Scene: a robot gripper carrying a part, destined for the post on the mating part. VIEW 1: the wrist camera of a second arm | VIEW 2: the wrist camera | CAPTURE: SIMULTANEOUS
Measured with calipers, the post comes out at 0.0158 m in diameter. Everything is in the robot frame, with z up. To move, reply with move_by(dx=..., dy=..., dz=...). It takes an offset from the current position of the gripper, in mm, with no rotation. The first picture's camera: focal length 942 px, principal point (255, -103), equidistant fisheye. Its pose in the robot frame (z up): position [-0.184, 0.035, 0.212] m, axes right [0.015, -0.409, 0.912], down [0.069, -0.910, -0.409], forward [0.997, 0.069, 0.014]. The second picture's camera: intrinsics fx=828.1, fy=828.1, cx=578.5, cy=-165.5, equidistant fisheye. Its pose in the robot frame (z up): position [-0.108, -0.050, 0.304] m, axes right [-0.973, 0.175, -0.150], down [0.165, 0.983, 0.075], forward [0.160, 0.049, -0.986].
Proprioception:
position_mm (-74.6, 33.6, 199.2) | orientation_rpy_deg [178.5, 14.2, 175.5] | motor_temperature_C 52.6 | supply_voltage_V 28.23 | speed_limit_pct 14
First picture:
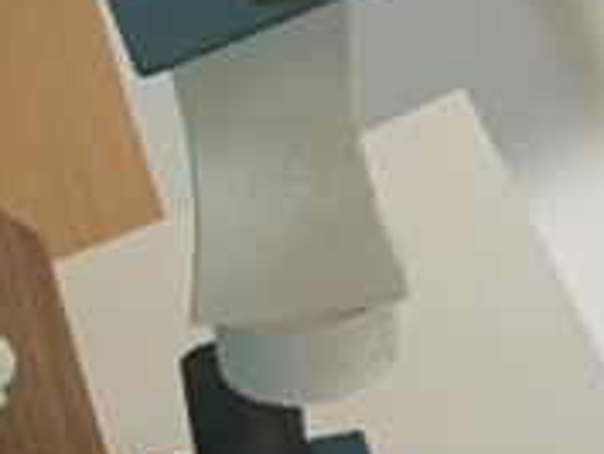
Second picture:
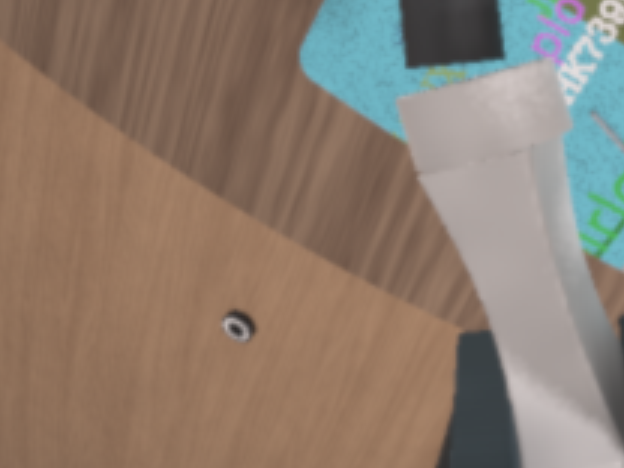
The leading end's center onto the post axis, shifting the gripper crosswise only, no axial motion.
move_by(dx=6.1, dy=3.0, dz=-9.5)
